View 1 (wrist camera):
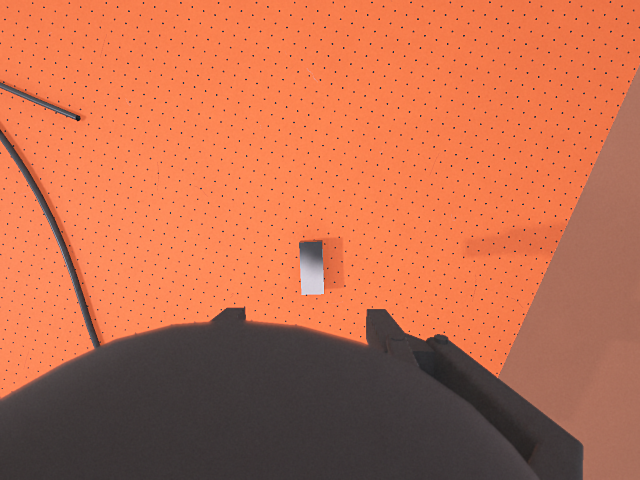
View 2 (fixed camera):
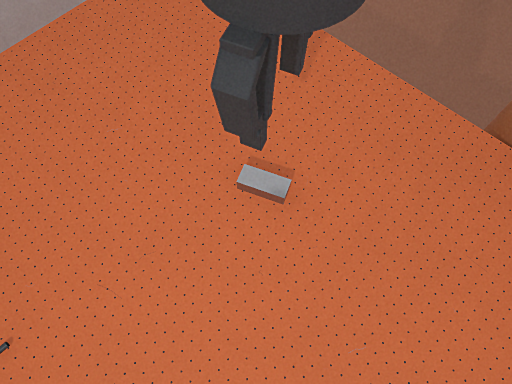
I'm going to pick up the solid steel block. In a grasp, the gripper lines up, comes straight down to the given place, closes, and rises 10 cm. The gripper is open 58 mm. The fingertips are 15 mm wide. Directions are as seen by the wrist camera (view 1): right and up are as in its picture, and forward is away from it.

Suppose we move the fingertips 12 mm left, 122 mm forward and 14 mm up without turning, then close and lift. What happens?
It's held firmly, and lifts cleanly.

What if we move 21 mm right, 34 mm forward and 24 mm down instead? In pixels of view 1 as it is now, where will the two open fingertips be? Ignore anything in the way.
(296, 345) and (391, 346)

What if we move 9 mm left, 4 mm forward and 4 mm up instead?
(229, 312) and (345, 313)

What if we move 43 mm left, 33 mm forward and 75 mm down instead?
(190, 429) and (285, 431)
